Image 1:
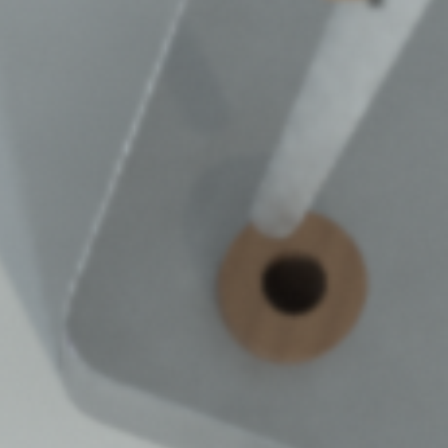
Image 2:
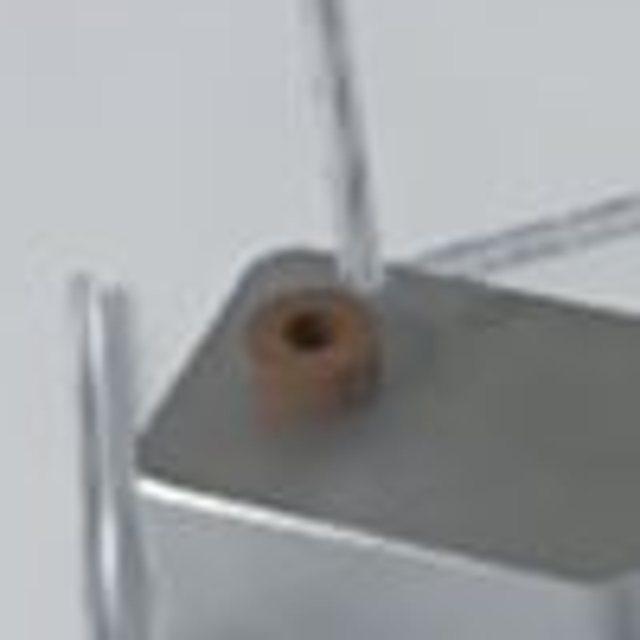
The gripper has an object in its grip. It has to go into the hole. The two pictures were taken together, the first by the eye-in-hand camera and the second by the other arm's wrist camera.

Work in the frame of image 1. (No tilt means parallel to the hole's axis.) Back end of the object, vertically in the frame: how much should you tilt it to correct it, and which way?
2°, up
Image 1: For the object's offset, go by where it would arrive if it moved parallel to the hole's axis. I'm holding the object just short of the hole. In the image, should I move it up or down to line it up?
down
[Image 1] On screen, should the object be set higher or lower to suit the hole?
lower
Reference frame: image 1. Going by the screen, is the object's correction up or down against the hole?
The correction is down on the screen.
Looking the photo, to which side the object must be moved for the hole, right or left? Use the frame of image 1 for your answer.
Right
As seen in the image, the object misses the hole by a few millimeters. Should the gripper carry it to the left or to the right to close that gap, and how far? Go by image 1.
To the right, 2.1 mm
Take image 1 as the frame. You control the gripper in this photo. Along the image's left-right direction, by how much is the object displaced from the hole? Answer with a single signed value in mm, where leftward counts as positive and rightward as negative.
+2.1 mm
